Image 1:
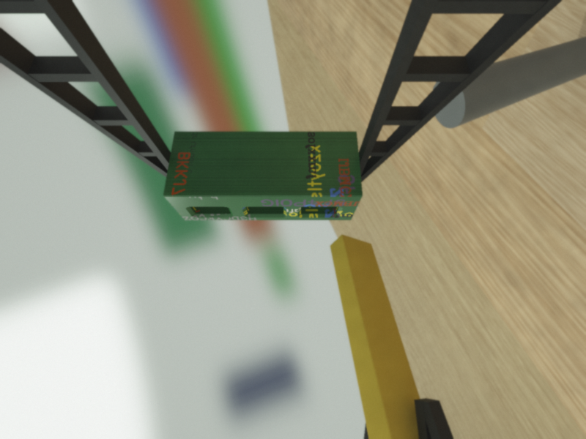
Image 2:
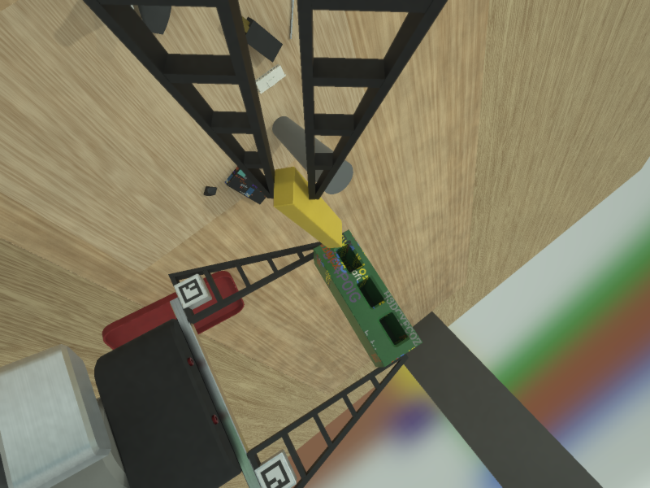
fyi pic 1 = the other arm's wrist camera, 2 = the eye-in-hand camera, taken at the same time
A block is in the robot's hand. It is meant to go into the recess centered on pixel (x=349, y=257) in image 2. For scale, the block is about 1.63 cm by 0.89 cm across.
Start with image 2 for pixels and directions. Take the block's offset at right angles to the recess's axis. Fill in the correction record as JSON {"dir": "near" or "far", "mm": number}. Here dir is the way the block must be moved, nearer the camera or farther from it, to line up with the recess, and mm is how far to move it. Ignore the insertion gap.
{"dir": "near", "mm": 6.8}

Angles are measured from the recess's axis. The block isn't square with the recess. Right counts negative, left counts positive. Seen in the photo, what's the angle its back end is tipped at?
17°

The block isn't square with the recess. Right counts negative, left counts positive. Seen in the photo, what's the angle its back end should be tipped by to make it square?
-17°

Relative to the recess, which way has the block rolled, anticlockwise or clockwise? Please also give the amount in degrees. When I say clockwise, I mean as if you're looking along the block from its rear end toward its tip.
31° clockwise

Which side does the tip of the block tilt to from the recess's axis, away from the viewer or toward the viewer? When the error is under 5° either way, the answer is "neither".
away

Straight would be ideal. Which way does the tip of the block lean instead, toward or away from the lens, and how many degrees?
Away from the lens, 9°
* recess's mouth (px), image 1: (319, 212)
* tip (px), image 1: (350, 244)
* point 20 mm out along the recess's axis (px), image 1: (321, 254)
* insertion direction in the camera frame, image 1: [0.00, -0.93, 0.38]
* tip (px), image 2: (334, 234)
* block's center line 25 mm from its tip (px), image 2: (321, 221)
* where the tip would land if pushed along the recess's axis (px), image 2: (333, 244)
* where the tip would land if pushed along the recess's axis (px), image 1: (347, 209)

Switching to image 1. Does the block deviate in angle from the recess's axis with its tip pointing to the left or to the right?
left

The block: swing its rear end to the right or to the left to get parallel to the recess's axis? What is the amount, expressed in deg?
7° left
